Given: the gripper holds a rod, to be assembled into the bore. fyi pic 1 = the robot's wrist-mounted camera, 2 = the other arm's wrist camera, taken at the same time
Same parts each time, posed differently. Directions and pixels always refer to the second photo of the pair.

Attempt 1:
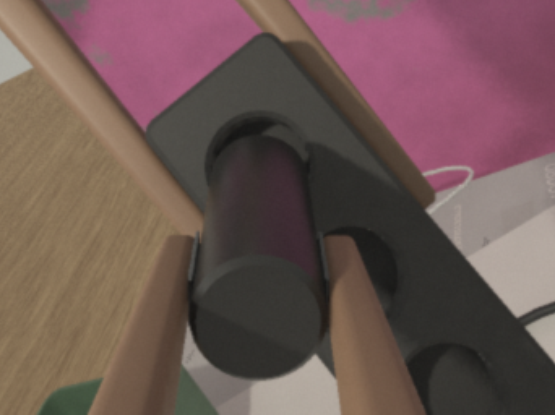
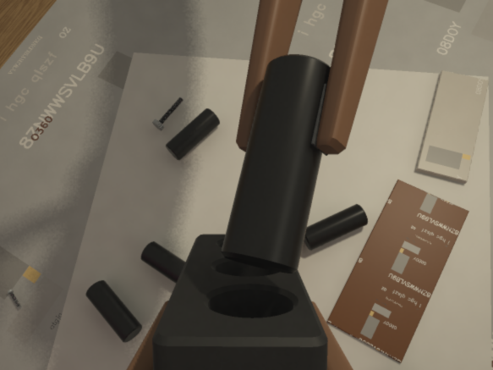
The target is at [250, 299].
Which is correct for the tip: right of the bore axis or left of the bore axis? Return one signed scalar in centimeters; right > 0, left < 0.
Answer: +0.18

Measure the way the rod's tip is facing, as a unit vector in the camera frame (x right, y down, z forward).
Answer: [-0.24, 0.95, -0.18]

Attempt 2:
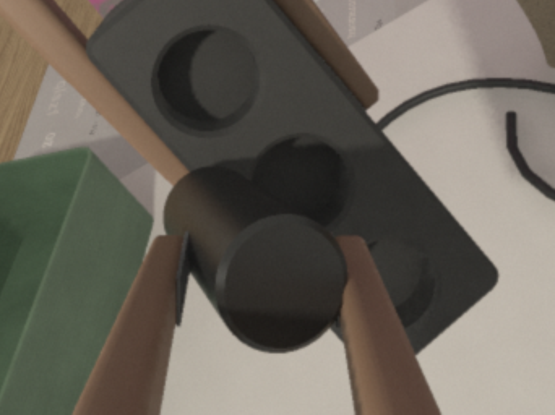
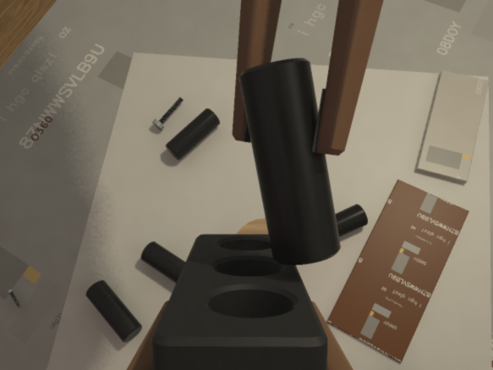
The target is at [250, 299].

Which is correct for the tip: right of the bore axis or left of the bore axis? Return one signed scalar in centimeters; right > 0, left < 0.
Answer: +1.47

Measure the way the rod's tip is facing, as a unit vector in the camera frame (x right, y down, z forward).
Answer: [0.19, 0.97, 0.14]

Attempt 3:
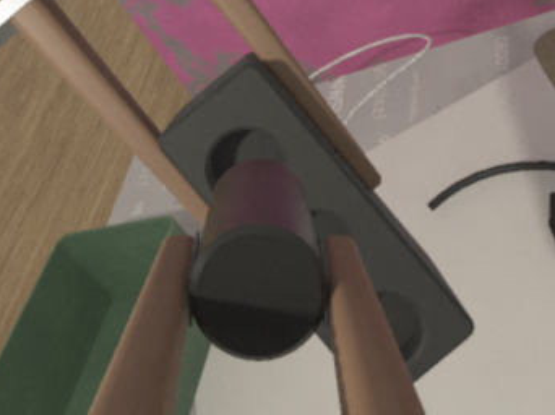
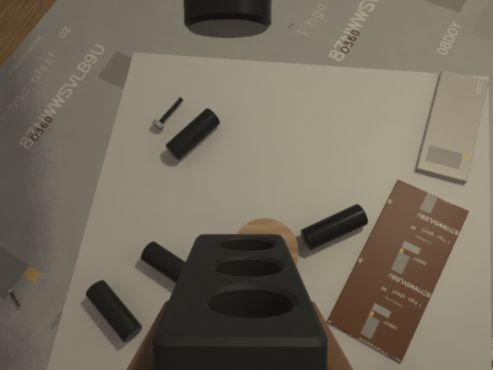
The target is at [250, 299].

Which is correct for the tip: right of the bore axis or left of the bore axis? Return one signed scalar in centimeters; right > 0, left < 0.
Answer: -0.54

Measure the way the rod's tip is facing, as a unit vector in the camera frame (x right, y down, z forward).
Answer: [0.00, 0.99, 0.14]

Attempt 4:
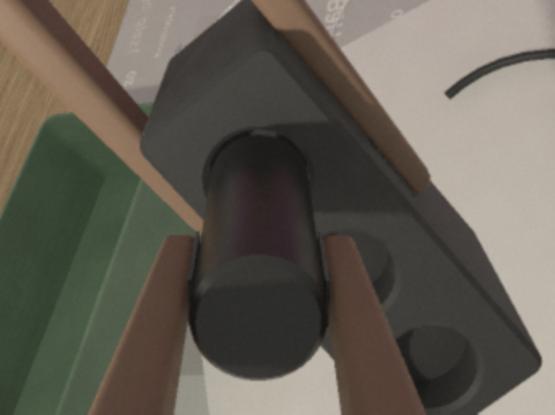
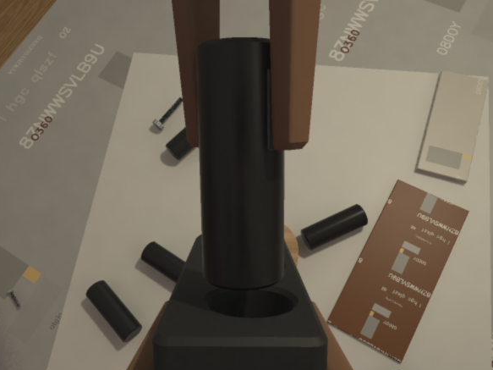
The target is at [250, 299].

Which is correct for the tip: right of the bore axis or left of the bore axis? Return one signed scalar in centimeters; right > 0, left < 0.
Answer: -0.18

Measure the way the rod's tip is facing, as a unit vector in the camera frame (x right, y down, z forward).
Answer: [0.02, 0.98, 0.18]

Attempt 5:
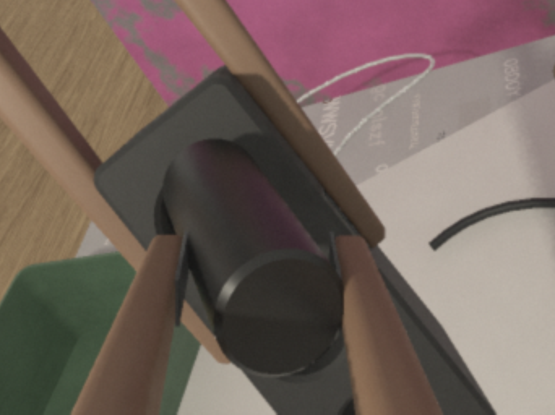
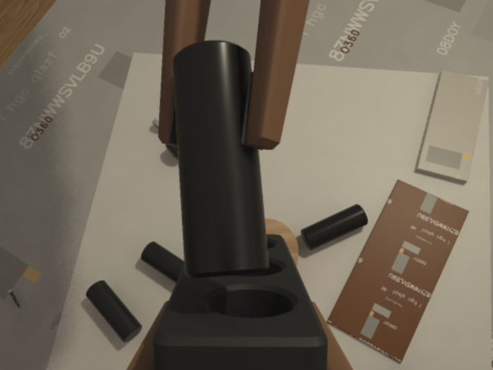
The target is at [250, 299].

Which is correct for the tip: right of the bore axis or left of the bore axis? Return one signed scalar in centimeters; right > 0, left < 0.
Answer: -0.55

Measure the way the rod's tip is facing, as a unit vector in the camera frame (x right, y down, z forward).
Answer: [0.08, 0.99, -0.15]
